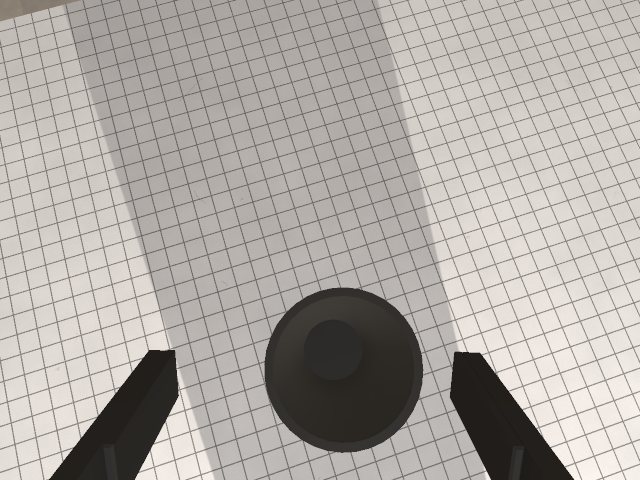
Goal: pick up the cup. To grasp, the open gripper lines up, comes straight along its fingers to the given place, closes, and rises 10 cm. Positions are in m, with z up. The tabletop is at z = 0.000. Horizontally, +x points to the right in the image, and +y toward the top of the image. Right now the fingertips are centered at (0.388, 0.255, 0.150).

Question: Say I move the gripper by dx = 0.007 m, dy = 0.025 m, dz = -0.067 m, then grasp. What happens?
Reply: It's held firmly, and lifts cleanly.

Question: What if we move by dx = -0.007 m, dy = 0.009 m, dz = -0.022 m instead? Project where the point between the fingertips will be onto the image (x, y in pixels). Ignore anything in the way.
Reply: (294, 338)

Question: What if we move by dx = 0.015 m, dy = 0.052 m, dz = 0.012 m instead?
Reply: (370, 186)

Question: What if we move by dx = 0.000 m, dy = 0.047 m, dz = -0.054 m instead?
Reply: (315, 244)

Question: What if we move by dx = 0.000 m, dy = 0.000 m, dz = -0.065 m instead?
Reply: (315, 354)
